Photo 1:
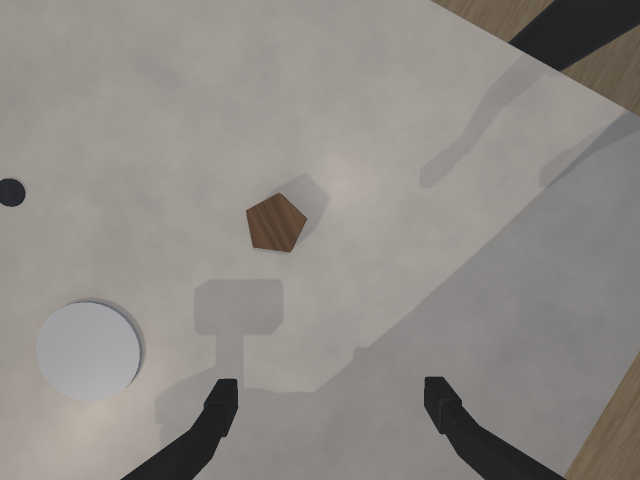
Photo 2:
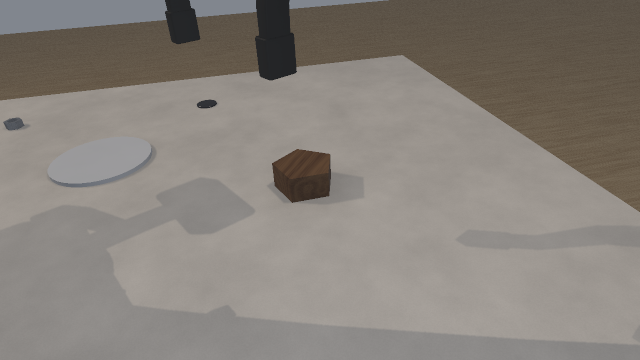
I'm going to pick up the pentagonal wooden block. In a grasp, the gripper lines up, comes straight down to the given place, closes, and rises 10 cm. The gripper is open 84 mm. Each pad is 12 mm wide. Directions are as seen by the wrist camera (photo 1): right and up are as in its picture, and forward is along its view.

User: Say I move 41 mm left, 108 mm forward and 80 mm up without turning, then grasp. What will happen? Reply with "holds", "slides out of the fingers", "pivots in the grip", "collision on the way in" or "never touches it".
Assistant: holds
